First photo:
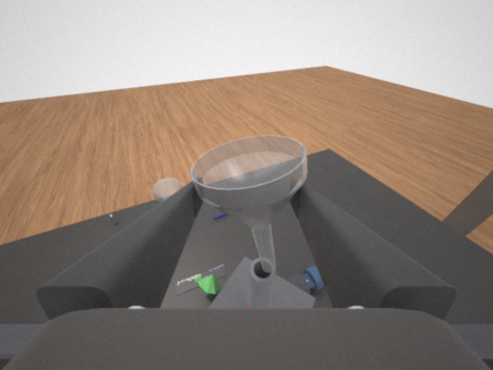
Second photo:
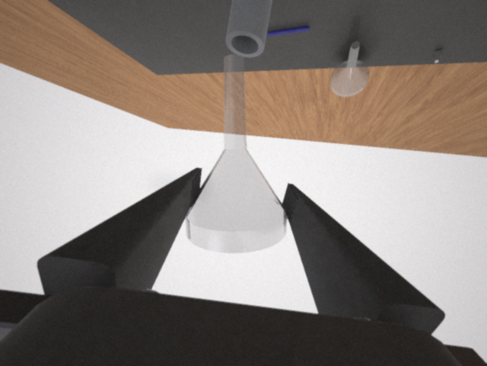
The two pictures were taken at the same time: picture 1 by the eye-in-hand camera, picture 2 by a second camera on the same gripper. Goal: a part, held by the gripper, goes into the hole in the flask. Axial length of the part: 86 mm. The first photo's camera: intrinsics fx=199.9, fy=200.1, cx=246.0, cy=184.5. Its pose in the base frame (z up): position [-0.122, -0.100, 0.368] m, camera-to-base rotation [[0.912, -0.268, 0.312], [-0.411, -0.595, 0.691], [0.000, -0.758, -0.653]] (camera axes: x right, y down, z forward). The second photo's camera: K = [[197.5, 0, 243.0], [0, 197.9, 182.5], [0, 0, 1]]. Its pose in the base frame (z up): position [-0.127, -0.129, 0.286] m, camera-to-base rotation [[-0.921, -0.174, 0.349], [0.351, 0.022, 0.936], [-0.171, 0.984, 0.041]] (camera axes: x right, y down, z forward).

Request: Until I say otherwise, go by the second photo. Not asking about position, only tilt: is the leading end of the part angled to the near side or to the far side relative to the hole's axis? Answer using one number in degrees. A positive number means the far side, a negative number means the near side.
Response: -8
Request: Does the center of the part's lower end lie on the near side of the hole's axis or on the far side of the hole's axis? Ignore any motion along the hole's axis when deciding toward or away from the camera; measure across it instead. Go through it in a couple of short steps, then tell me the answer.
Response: The second photo: leading end at (233, 58), hole at (244, 45)
The first photo: leading end at (269, 266), hole at (262, 269)
Let g be the gap along the axis, d the offset away from the second photo's camera, and s the offset to the right in the second photo
s ≈ -4.1 mm
In the second photo it looks 6.3 mm out along the axis: 0.85 g + 0.53 d + 0.01 s = 6.3
In the first photo it looks 2.6 mm out along the axis: 0.45 g + 0.89 d - 0.09 s = 2.6
Solving: g = 8.6 mm, d = -1.8 mm
Answer: Near side
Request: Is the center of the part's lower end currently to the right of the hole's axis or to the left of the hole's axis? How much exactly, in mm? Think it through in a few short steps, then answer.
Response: Leading end at (233, 58), hole at (244, 45)
Gap along the axis ≈ 8.7 mm
Pushed straight in, it lands at (237, 40)
Its miss has a component of 8.6 px left
Scale that way ≈ 2.08 px/mm
Offset = 8.6 / 2.08 = 4.1 mm
Answer: 4.1 mm left
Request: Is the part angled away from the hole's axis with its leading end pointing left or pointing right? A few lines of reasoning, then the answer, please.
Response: Leading end at (233, 58)
50 mm back along its center line: (235, 162)
If it were straight, that would be at (216, 161)
The difference has a component of 19.0 px right
At about 1.96 px/mm, that's 19.0 / 1.96 = 9.7 mm
Its tail end leans asin(9.7 / 50) = 11° that way, so its leading end points left
Answer: Left
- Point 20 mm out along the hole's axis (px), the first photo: (264, 255)
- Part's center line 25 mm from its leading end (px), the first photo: (264, 242)
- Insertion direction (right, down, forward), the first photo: [0.00, 0.76, 0.65]
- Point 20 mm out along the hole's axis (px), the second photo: (238, 86)
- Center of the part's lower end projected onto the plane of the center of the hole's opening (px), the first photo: (268, 272)
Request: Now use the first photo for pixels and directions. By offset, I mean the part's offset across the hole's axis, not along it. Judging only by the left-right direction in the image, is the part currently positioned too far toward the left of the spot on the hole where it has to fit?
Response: No
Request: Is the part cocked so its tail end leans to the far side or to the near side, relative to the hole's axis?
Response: Far side
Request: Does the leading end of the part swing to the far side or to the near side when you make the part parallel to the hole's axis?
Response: Far side
